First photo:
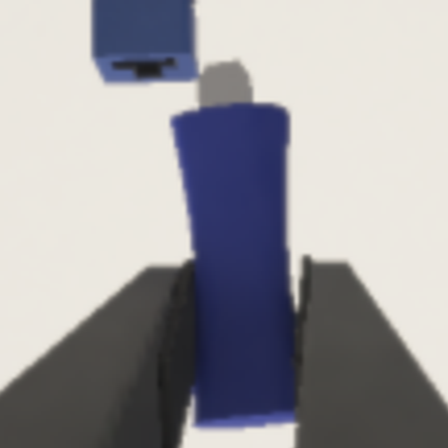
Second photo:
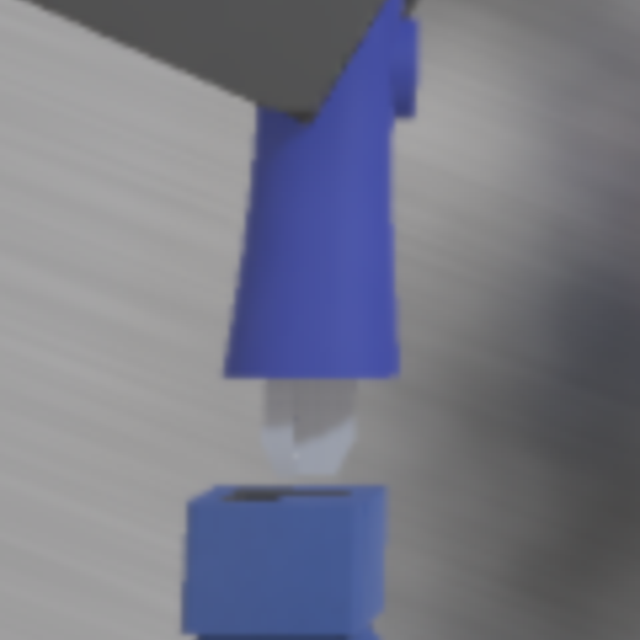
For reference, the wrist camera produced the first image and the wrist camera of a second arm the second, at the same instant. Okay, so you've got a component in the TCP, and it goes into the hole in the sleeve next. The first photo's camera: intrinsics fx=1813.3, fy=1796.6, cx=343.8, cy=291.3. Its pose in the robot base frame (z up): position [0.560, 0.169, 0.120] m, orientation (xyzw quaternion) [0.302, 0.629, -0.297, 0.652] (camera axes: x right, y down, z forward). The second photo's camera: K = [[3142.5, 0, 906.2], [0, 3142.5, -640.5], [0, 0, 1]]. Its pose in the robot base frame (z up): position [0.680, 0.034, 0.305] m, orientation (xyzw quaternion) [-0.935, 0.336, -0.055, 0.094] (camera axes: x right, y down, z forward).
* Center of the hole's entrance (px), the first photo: [146, 69]
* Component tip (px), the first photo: [226, 66]
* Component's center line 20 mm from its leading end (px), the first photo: [243, 285]
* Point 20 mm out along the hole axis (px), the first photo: [152, 288]
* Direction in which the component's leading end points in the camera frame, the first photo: [-0.09, -0.98, 0.18]
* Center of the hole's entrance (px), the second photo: [289, 493]
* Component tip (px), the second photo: [306, 474]
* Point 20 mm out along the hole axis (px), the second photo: [310, 75]
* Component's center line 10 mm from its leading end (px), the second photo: [316, 271]
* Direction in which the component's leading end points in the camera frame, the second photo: [0.00, 0.96, -0.28]
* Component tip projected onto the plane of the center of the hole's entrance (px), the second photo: [306, 478]
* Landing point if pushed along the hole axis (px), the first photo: [226, 64]
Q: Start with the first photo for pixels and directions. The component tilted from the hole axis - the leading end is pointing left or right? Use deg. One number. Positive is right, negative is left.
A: -2
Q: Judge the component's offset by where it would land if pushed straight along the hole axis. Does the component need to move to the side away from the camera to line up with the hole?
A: Yes
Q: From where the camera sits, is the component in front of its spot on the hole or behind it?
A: in front
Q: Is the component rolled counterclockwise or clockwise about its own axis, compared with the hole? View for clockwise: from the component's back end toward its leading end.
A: Counterclockwise
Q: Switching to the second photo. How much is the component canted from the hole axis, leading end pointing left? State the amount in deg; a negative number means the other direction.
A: 0
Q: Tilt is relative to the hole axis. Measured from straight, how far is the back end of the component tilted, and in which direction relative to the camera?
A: 2°, away from the camera
